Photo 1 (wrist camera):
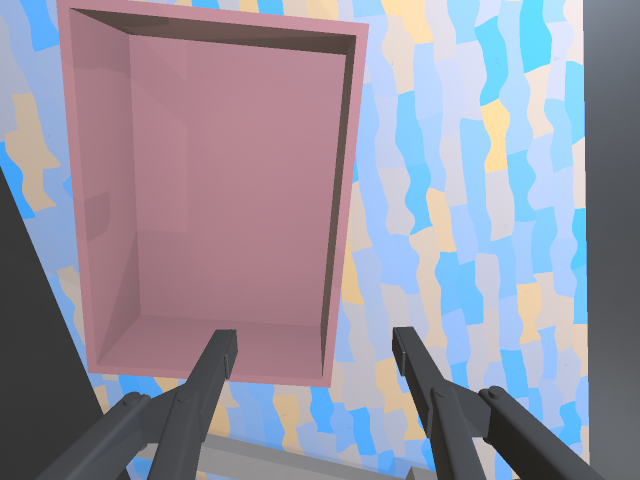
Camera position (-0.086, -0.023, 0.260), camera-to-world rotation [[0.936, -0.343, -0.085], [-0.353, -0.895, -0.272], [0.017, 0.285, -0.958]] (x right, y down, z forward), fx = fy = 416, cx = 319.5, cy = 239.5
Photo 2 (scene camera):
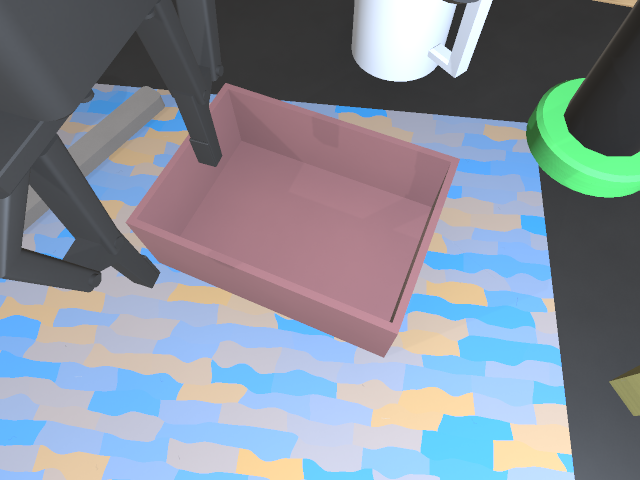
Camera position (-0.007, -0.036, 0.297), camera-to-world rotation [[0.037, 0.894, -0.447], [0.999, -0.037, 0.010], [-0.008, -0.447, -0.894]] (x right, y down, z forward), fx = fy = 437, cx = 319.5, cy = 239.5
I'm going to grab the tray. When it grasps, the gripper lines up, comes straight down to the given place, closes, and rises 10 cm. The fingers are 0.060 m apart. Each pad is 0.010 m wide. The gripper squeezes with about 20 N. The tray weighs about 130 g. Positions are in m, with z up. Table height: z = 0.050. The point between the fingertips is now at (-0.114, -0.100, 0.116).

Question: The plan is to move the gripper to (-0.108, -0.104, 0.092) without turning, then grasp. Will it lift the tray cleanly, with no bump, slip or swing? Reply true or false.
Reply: true

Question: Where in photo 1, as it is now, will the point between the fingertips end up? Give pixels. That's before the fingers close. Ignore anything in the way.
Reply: (331, 312)
